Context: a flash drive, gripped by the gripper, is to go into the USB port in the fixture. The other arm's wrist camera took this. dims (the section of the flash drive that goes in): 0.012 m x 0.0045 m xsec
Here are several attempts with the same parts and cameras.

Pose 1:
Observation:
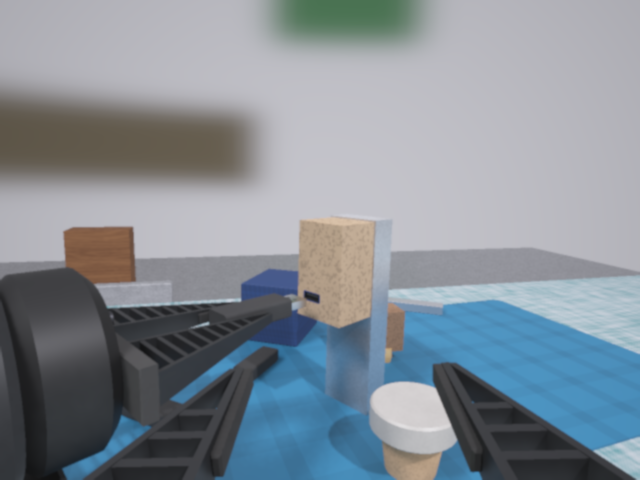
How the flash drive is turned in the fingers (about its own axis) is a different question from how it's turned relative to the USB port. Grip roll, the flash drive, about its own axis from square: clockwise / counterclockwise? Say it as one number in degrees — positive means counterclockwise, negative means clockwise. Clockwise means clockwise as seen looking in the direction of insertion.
0
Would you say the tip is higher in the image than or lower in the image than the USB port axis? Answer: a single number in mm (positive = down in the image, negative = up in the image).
0.0
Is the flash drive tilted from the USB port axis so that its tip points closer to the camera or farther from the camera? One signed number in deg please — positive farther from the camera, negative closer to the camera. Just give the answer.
0
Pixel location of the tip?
(299, 300)
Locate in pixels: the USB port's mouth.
(311, 296)
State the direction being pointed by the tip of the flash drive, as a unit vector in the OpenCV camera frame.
[0.69, -0.09, 0.71]

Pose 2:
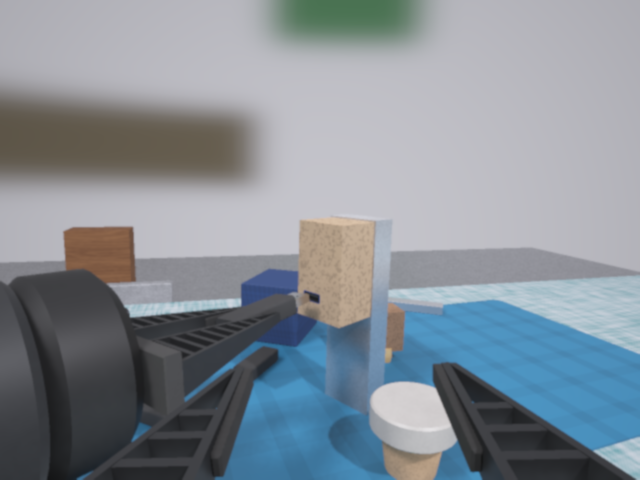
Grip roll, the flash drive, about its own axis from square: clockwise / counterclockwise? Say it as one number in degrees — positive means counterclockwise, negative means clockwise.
1
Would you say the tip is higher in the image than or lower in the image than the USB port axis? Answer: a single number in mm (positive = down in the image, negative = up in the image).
-1.5
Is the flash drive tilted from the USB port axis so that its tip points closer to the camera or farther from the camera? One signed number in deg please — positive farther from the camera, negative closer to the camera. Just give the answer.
3
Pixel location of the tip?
(301, 296)
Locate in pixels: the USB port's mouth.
(311, 296)
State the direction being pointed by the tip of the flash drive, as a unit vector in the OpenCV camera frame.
[0.63, -0.19, 0.76]

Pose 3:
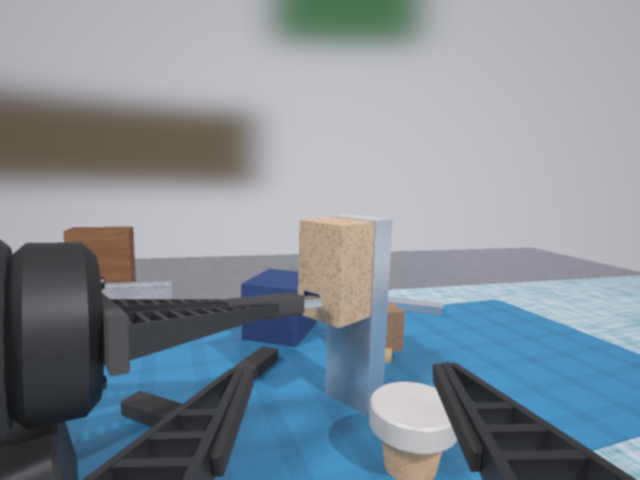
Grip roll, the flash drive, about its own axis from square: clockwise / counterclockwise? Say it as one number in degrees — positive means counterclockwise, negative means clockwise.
0
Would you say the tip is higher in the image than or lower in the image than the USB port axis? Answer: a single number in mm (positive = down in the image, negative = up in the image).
2.8
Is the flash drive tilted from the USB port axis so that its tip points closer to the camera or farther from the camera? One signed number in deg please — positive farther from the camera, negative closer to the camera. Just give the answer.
-11
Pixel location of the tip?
(316, 300)
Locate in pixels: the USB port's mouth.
(311, 296)
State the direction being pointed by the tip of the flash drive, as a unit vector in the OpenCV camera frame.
[0.84, -0.02, 0.55]

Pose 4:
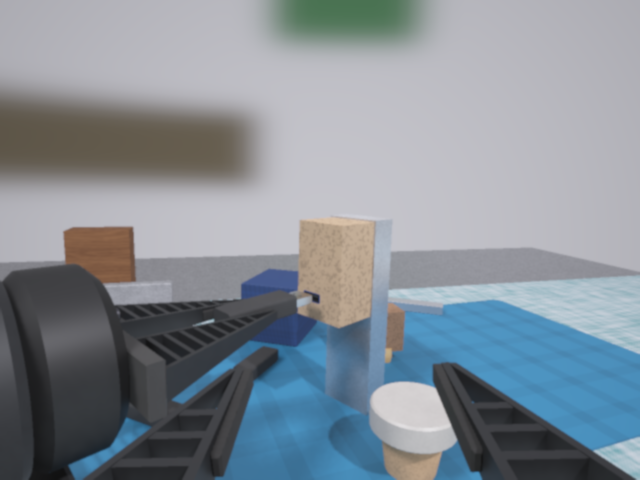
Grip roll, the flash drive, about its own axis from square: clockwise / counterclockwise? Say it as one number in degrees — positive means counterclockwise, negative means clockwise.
0
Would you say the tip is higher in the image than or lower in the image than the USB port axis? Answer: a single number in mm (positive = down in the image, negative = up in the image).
-1.2
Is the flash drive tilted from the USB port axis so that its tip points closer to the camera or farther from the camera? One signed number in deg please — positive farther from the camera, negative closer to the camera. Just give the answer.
-3
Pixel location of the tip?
(305, 296)
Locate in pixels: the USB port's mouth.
(311, 296)
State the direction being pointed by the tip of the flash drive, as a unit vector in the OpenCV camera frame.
[0.72, -0.13, 0.68]

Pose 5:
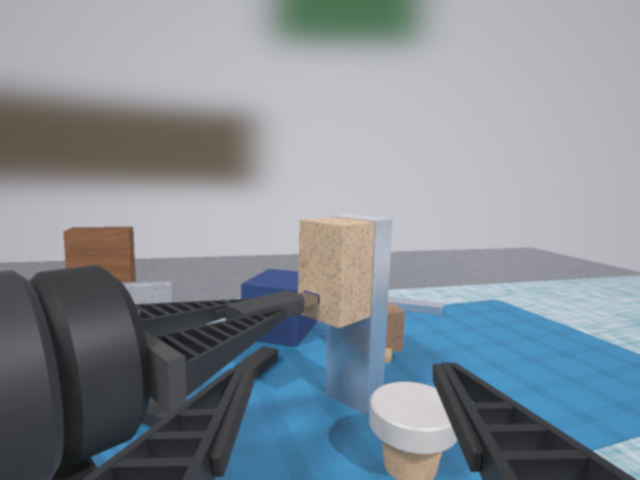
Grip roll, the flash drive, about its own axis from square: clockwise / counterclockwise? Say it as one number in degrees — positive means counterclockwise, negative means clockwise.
0
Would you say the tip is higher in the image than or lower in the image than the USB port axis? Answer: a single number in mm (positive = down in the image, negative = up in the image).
0.1
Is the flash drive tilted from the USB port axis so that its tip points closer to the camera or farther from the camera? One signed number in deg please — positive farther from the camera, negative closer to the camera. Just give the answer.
-1
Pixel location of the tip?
(311, 297)
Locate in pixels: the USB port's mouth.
(311, 296)
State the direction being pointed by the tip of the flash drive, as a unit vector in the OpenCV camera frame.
[0.70, -0.10, 0.71]

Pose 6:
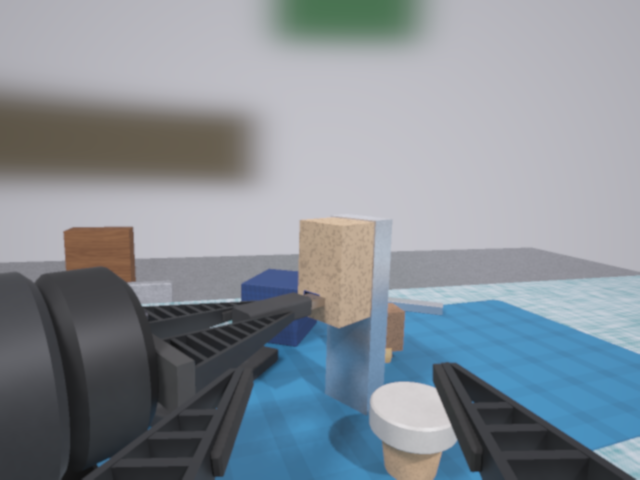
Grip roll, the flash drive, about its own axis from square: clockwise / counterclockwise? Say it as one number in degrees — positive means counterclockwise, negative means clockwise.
0
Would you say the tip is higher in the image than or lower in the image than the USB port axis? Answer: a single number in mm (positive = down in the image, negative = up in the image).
2.2
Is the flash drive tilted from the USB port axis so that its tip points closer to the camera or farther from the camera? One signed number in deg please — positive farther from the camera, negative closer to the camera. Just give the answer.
0
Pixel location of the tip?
(317, 299)
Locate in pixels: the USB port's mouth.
(311, 296)
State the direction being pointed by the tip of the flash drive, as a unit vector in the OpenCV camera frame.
[0.69, -0.09, 0.71]

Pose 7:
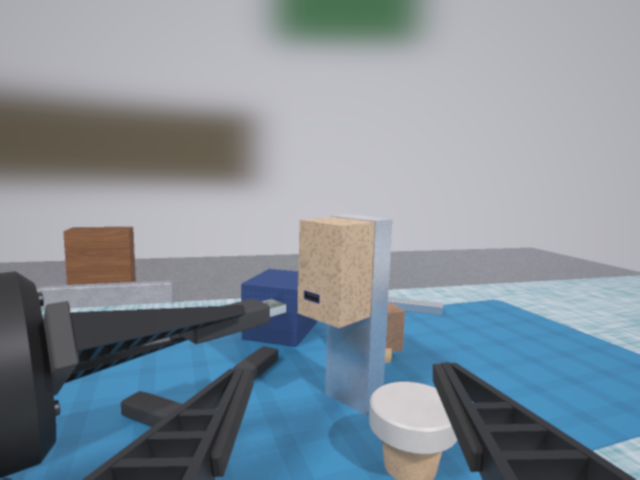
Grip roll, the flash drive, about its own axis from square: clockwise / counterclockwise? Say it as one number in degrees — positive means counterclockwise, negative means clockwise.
-31
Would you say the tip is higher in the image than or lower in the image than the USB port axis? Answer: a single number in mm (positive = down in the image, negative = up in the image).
0.0
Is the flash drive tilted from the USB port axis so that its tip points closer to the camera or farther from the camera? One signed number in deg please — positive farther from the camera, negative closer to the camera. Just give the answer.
0
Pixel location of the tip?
(278, 305)
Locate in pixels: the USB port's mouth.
(311, 296)
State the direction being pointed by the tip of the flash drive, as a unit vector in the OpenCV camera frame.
[0.69, -0.09, 0.72]

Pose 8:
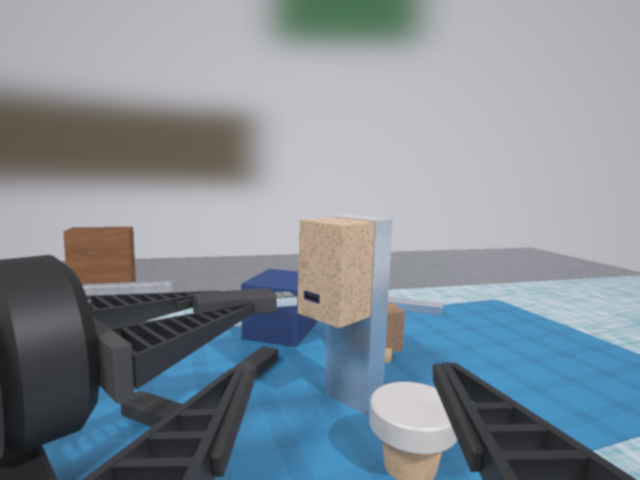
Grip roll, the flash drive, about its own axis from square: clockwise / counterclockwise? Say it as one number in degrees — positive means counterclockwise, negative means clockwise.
0
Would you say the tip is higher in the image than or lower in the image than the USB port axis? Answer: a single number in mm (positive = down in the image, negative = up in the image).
-1.8
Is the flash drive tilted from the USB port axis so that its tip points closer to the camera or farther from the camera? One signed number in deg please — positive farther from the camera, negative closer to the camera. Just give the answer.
-18
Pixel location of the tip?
(293, 298)
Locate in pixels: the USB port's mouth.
(311, 296)
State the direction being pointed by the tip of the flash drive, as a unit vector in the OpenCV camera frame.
[0.90, -0.01, 0.44]
